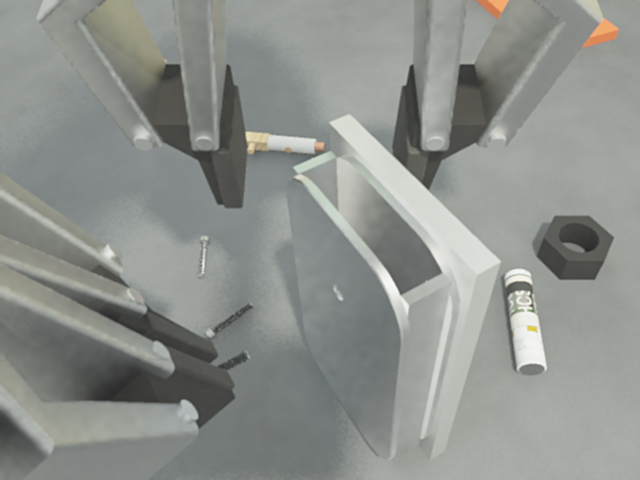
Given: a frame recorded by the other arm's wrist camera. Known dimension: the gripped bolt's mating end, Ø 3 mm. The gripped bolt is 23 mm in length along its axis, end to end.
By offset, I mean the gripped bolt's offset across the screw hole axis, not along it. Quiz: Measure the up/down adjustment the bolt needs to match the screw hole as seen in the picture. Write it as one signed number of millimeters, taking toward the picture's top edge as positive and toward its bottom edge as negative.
+3.8 mm
